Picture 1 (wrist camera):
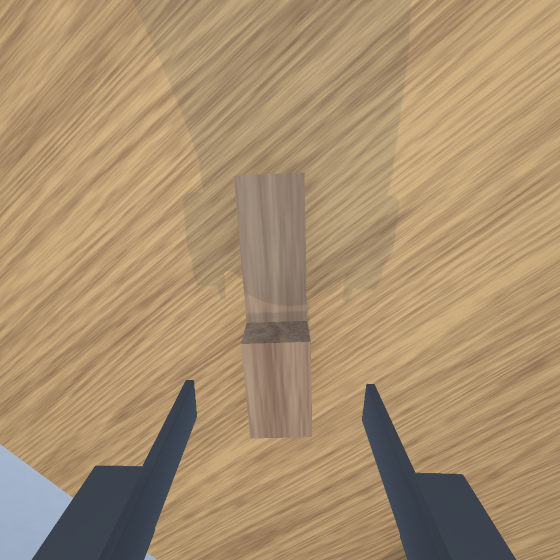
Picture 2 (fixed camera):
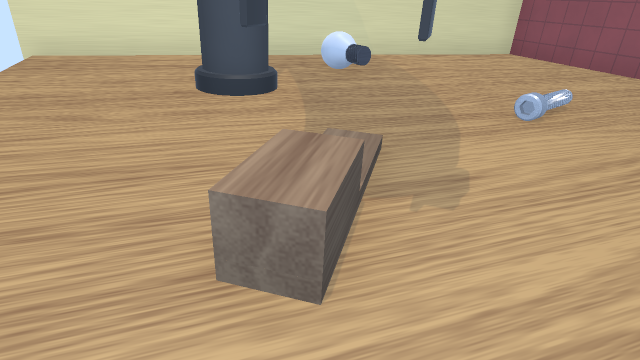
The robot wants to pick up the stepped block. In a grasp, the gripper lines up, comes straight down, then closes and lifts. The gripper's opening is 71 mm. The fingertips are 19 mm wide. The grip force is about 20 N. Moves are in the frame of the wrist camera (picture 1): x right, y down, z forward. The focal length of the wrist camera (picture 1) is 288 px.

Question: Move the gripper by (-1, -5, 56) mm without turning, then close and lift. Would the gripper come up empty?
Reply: No

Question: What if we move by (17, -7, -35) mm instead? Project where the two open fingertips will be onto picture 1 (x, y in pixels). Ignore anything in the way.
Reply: (217, 422) and (452, 427)

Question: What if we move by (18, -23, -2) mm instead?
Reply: (238, 344) and (409, 347)

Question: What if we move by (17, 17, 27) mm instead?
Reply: (244, 409) and (381, 412)

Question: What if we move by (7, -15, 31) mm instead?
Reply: (226, 346) and (359, 348)
